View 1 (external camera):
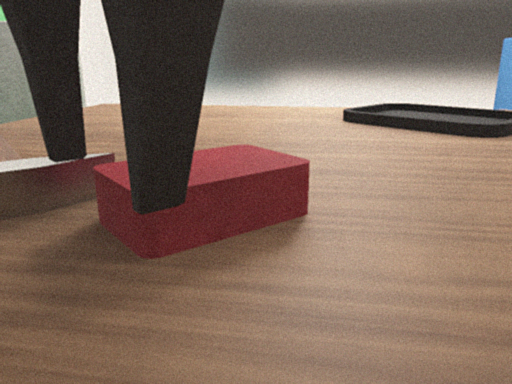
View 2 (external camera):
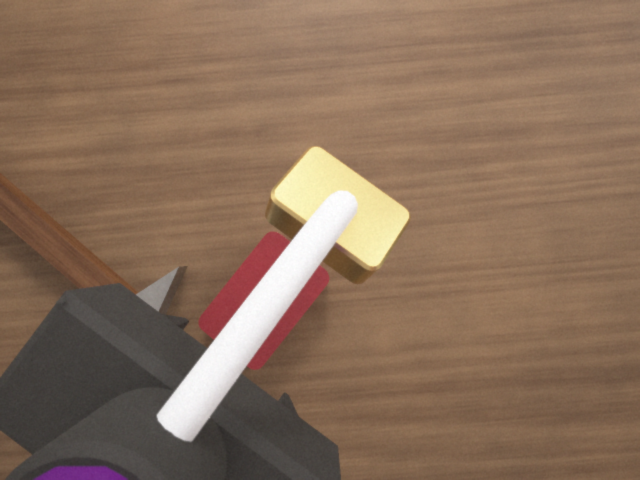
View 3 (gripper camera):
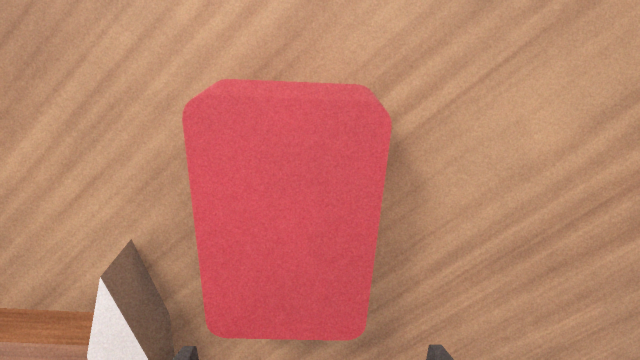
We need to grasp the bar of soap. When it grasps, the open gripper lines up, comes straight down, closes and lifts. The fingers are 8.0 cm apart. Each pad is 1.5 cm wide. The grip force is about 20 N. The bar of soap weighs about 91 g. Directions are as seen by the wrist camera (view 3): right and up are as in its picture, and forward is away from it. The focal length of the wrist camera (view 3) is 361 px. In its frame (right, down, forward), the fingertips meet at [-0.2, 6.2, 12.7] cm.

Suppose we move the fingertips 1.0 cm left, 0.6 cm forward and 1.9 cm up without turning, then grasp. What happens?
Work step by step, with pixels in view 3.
Open fingertips: [175, 299] and [394, 298]
Their height above the table: 1.5 cm
Way in: clear.
The fingers overlap it by 1.0 cm from their tips.
Width at the pads: 5.4 cm
Once gripped, the pads press on it head-on.
Weight: about 91 g
Center of mass: [289, 217], 3.4 cm horizontally from the middle of where it's gripped
The pads can hold that.
Answer: It's held firmly, and lifts cleanly.

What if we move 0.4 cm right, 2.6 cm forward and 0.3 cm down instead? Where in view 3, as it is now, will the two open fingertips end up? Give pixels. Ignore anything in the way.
[229, 335] and [418, 334]

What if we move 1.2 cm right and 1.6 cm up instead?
[234, 313] and [461, 312]
